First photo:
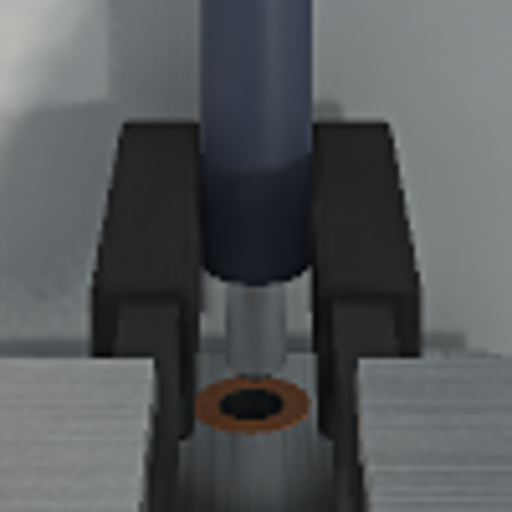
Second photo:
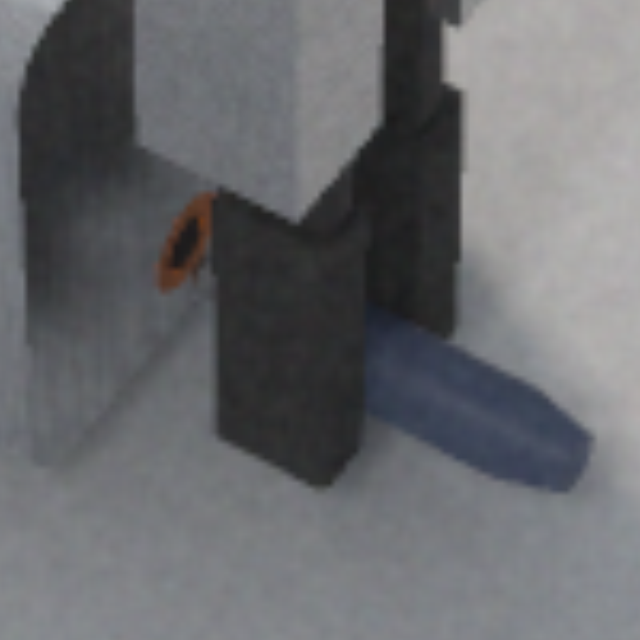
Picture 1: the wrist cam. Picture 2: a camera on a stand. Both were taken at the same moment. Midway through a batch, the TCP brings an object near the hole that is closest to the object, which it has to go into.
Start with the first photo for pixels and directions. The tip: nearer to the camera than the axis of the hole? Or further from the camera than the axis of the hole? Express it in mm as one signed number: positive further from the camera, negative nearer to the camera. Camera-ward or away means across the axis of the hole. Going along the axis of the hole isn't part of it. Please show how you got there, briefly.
The first photo: tip at (255, 370), hole at (251, 404)
The second photo: tip at (201, 271), hole at (186, 242)
Let g be the gap along the axis, d the offset away from the first photo's camera, and s the offset to the right in the first photo
s ≈ 0.5 mm
In the first photo it looks 3.1 mm out along the axis: 0.88 g + 0.48 d = 3.1
In the second photo it looks 1.9 mm across the axis (down is positive): 0.55 d + 0.84 s = 1.9
Solving: g = 2.1 mm, d = 2.7 mm
Final answer: 2.7
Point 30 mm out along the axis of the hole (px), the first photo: (245, 98)
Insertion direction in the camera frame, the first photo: [0.02, 0.93, 0.36]
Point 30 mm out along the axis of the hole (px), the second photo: (445, 369)
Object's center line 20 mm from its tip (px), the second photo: (370, 358)
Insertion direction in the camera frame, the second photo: [-0.86, -0.41, 0.32]
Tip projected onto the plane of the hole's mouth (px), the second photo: (184, 262)
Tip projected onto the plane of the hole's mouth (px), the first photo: (256, 390)
